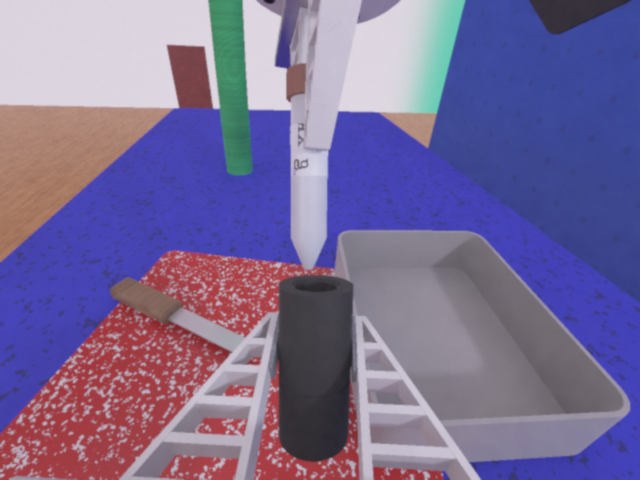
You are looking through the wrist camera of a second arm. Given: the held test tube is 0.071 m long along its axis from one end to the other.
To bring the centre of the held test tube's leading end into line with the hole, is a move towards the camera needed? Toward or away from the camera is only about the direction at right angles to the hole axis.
Yes
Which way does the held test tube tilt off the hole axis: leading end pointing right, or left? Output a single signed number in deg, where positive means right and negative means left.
0
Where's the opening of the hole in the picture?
[316, 284]
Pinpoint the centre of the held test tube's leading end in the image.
[308, 268]
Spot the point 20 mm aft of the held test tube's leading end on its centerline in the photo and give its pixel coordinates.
[308, 216]
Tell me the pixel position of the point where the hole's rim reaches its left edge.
[295, 284]
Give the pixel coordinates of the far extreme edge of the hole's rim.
[316, 278]
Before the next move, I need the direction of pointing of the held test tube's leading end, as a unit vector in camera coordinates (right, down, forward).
[-0.01, 0.99, 0.14]
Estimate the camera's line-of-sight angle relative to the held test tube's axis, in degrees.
76
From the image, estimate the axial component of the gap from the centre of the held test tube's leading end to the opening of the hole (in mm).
2
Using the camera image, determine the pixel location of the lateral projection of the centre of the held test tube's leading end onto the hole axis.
[316, 278]
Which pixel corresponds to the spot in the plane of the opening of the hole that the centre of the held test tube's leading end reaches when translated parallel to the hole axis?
[308, 273]
